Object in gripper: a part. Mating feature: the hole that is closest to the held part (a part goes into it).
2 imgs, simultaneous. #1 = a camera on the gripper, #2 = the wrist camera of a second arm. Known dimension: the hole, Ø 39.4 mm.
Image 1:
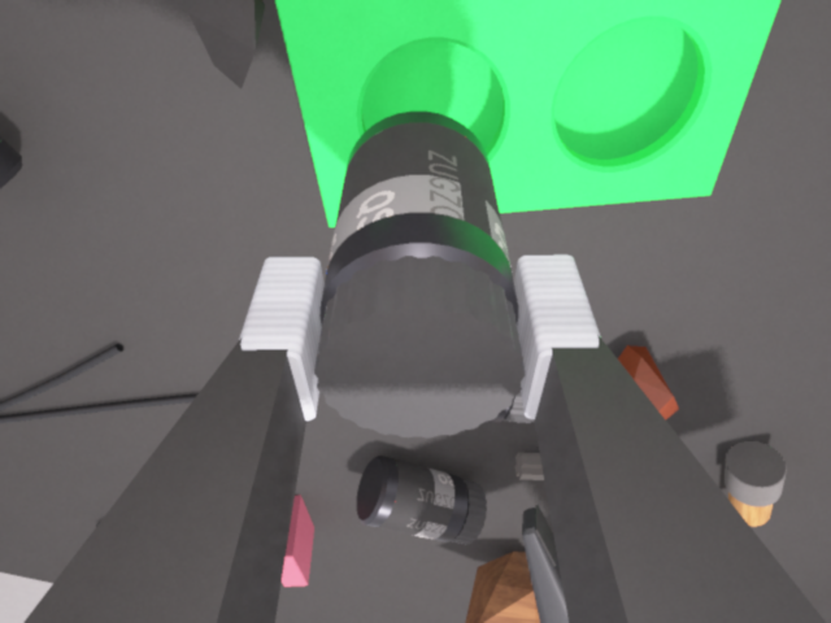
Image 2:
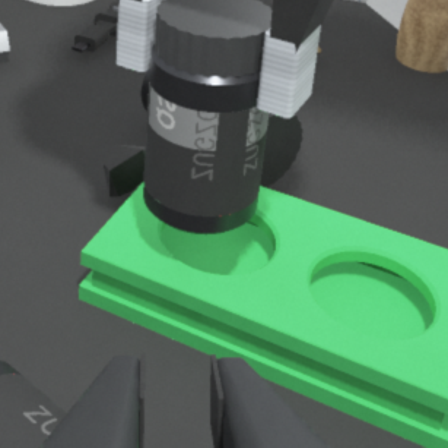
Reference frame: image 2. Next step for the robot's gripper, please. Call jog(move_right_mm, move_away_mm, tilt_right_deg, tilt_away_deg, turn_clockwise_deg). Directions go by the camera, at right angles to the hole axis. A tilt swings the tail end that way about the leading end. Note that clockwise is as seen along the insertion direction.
jog(7.6, 6.0, 2, 0, 0)
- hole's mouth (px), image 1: [433, 120]
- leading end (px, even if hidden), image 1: [418, 177]
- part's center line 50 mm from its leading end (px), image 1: [419, 311]
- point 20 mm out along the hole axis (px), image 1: [437, 155]
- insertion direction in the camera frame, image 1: [-0.03, -0.70, 0.72]
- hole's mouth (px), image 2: [218, 232]
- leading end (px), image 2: [199, 201]
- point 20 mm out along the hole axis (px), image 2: [225, 183]
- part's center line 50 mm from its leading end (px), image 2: [212, 64]
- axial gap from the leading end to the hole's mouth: 15.7 mm
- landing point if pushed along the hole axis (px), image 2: [195, 240]
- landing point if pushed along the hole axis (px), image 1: [416, 149]

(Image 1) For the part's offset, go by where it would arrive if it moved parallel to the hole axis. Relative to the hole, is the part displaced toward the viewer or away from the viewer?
Away from the viewer

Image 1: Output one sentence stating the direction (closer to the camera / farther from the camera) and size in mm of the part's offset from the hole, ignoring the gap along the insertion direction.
The part is 8.0 mm farther from the camera.
